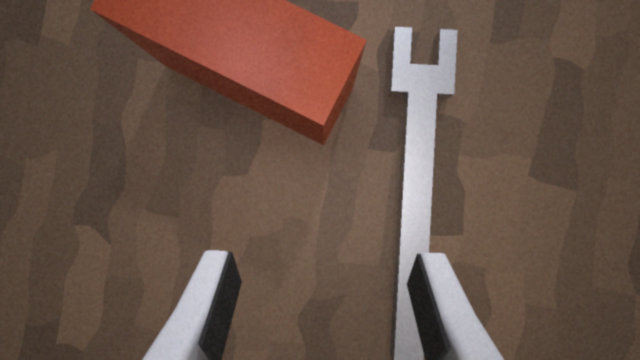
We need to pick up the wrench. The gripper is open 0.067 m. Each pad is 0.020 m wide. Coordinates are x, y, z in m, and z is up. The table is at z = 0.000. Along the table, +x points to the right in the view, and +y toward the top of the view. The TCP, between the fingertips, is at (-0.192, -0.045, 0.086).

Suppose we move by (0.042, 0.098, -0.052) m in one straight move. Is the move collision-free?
No.

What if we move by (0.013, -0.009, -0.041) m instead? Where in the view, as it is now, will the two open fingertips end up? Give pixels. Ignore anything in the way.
(285, 263) and (412, 264)

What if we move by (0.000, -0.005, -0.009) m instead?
(244, 272) and (404, 274)
